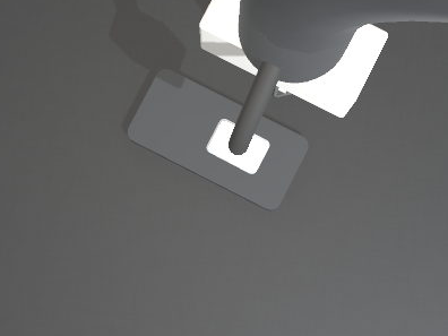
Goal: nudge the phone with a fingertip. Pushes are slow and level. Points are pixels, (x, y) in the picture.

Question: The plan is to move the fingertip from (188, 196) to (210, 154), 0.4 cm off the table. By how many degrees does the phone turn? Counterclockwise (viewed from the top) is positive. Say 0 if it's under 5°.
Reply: 0

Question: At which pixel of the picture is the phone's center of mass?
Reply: (217, 139)
